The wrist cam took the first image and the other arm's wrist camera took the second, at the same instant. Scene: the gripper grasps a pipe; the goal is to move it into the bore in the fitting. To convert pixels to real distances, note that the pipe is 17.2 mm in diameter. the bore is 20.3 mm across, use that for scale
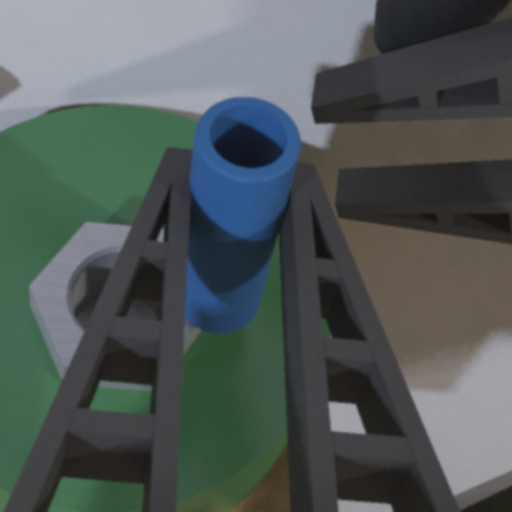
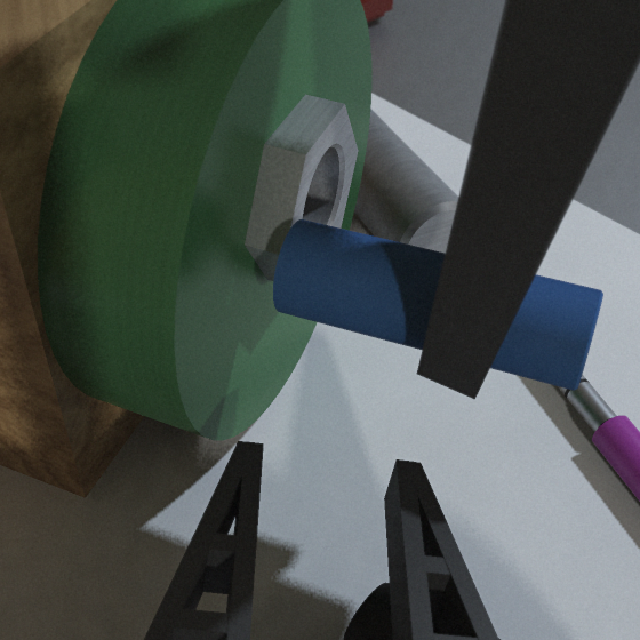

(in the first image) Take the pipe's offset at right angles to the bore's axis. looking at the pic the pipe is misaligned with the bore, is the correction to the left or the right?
to the left
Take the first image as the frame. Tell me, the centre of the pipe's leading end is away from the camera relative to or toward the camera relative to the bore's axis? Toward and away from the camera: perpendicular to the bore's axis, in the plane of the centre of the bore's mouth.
Away
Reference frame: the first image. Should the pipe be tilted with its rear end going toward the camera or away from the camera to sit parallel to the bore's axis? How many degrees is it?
Away, 1°
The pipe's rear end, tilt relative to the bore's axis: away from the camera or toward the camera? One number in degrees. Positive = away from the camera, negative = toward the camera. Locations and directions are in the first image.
-1
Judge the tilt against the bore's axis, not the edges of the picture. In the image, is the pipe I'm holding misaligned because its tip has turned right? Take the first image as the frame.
Yes
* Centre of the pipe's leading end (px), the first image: [218, 293]
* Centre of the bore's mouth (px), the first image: [121, 293]
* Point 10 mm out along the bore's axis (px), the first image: [123, 268]
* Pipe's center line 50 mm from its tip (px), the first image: [246, 148]
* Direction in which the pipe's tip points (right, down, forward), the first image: [-0.10, 0.67, 0.73]
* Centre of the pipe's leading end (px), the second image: [291, 266]
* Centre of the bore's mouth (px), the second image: [324, 200]
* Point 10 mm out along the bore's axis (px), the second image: [372, 213]
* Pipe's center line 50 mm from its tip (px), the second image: [569, 336]
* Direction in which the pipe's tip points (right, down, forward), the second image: [-0.93, -0.25, 0.25]
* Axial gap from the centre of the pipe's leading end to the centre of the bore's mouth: 2 mm
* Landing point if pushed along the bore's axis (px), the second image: [282, 263]
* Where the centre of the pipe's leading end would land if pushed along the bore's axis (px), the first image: [217, 297]
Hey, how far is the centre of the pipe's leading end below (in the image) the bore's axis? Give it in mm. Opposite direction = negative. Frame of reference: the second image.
+13
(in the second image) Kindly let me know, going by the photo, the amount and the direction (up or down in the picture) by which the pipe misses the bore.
Down, 13 mm
